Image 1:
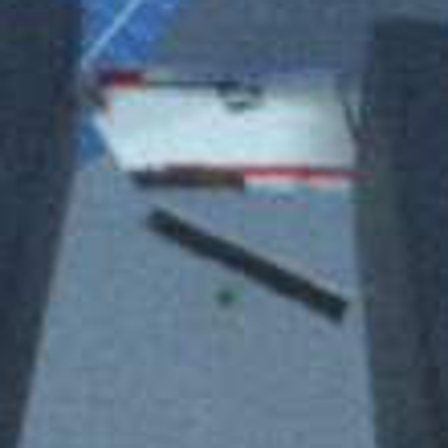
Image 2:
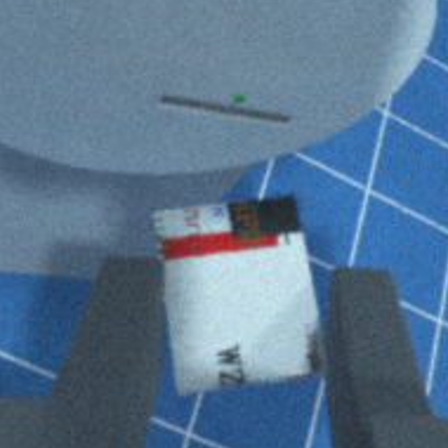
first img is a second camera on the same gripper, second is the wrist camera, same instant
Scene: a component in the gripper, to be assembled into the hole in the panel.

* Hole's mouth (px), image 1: [245, 261]
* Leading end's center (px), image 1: [253, 181]
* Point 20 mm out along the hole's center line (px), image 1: [228, 207]
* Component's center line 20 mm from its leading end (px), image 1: [223, 121]
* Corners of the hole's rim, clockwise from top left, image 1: [154, 204], [350, 299], [339, 321], [142, 225]
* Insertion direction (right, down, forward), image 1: [0.08, 0.42, 0.90]
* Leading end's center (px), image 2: [224, 205]
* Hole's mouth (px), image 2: [228, 112]
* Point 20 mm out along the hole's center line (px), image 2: [238, 215]
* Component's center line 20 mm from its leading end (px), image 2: [242, 313]
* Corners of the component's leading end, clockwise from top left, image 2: [153, 211], [294, 193], [293, 199], [154, 217]
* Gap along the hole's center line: 15.9 mm
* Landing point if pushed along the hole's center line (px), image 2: [217, 125]
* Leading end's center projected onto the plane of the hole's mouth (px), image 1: [264, 226]
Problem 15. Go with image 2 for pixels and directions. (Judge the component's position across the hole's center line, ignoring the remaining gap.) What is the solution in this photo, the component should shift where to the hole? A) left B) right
B
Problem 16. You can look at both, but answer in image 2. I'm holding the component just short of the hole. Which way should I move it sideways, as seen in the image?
Right.
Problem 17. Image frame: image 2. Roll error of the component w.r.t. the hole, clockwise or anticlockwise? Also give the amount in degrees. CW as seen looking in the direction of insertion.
24 degrees anticlockwise
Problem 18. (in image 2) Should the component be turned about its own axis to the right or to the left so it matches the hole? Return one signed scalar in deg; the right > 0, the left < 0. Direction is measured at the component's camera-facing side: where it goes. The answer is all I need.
24
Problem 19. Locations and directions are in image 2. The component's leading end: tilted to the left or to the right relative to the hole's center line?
Left
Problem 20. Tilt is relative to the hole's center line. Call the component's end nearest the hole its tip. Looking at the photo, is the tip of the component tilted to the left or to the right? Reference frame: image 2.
To the left.
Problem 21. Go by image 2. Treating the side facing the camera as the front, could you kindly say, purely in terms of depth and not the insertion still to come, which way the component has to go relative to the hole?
Toward the front
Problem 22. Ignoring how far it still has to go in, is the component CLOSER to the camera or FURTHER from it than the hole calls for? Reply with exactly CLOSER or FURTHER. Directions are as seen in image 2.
FURTHER
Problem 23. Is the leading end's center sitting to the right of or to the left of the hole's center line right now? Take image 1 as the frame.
Right
